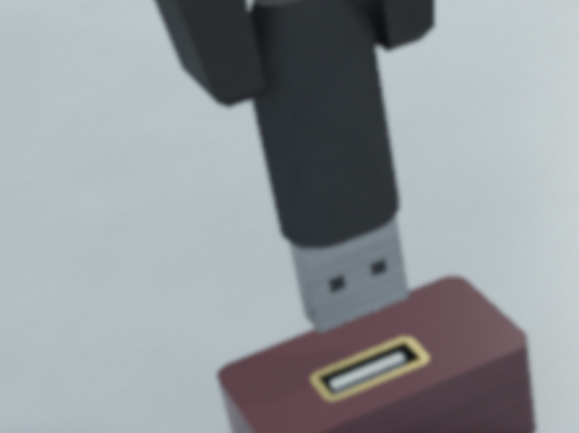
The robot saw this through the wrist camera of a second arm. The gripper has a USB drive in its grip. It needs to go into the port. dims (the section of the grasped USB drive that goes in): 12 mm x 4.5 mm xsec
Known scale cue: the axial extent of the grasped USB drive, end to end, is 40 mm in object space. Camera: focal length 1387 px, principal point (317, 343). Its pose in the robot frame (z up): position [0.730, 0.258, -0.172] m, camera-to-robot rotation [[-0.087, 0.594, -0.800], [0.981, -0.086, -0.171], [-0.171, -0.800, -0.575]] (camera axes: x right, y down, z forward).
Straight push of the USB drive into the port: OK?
Yes. It's lined up and straight, so guide it straight in.
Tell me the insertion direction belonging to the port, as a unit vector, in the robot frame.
[0.00, 0.00, -1.00]
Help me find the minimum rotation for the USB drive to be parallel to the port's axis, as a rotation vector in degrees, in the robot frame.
[0, 0, 0]
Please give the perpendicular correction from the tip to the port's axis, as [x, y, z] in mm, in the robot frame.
[-0.1, 0.1, 0.0]
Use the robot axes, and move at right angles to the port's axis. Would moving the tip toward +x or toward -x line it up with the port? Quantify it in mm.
-x, 0.1 mm
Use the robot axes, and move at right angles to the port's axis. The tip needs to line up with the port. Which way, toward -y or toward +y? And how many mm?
+y, 0.1 mm
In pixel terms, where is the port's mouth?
(369, 368)
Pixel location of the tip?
(357, 307)
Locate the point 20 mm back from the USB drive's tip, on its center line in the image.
(329, 158)
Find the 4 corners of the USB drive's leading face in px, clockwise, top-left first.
(303, 316), (394, 281), (411, 298), (319, 334)
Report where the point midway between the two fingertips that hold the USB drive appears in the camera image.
(309, 60)
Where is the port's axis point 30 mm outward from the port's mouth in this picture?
(328, 151)
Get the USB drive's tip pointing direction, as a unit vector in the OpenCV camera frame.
[0.17, 0.80, 0.58]
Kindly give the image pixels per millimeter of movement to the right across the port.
8.2
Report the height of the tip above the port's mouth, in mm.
9.2 mm
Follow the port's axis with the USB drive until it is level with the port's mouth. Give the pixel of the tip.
(368, 368)
